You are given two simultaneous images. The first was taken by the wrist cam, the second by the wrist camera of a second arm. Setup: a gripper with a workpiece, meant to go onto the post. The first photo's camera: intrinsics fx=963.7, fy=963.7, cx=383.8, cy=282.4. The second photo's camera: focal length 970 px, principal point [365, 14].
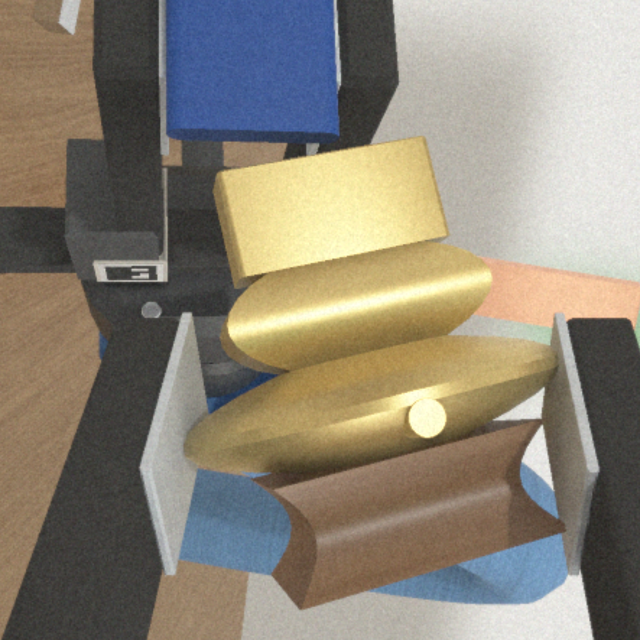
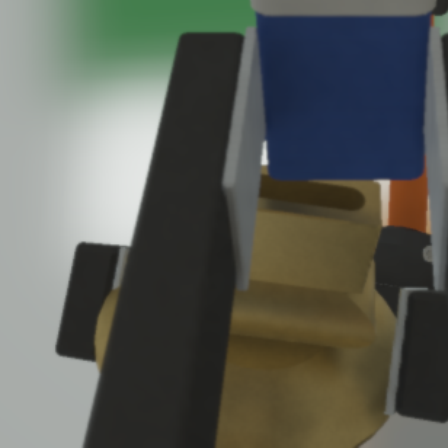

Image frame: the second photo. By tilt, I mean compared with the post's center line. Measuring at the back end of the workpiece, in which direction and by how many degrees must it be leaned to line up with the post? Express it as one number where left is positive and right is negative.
-12°
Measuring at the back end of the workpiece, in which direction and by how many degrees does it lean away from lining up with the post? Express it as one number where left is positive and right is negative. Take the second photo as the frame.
+12°
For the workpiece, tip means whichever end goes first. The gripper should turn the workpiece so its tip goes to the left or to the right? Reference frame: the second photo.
So the tip goes to the left.
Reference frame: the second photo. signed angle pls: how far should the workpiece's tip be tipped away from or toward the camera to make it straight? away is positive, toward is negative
-2°
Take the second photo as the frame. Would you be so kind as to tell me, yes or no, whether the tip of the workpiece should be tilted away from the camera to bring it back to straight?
No
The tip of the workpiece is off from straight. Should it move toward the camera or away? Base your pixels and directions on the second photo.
toward
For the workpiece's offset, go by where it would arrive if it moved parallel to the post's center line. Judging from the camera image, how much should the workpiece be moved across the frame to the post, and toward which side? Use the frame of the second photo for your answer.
10 mm toward the right
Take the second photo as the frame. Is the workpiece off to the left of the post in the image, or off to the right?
It's off to the left.
